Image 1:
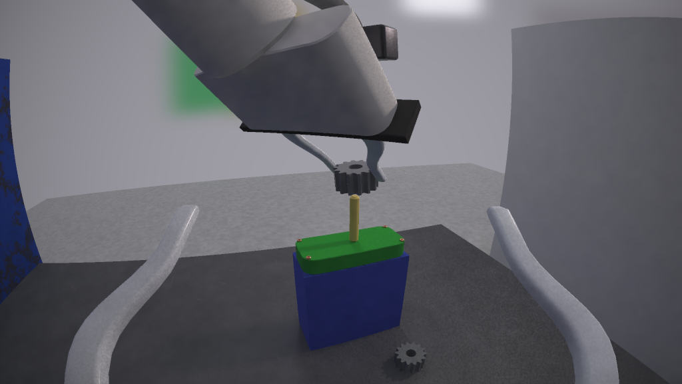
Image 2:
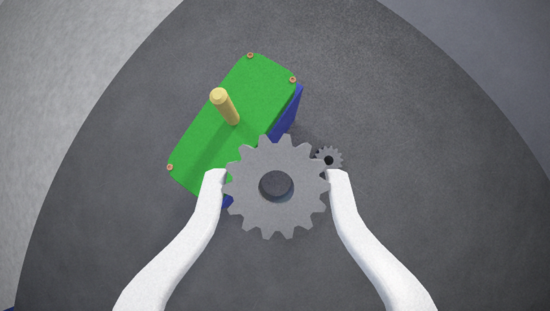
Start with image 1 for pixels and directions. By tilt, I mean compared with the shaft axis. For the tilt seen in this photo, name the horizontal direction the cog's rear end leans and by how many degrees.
Left, 4°
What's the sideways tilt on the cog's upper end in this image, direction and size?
Left, 4°
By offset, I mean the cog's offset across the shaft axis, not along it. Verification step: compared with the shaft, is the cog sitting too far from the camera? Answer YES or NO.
NO
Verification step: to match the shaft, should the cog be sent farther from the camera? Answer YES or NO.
YES
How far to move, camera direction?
52 mm away from the camera.
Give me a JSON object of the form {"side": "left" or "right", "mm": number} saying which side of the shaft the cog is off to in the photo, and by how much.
{"side": "right", "mm": 2}
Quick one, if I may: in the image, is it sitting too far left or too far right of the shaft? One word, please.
right
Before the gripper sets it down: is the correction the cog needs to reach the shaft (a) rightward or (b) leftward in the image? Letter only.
b
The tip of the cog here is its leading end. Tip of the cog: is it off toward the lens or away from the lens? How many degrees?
Away from the lens, 7°
